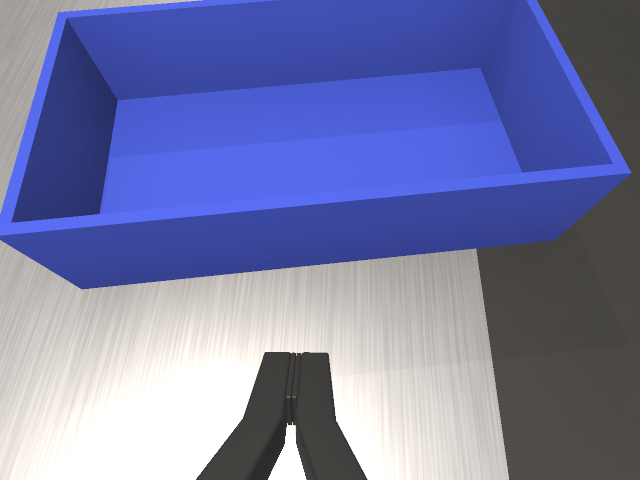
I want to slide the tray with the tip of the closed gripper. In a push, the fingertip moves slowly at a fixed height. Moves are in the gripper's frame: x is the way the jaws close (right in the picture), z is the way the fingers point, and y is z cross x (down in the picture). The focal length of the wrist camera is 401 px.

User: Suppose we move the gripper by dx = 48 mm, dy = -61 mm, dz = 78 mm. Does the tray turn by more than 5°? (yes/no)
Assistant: yes

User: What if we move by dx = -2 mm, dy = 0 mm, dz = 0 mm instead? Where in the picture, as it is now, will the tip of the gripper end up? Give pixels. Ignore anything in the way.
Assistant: (291, 366)
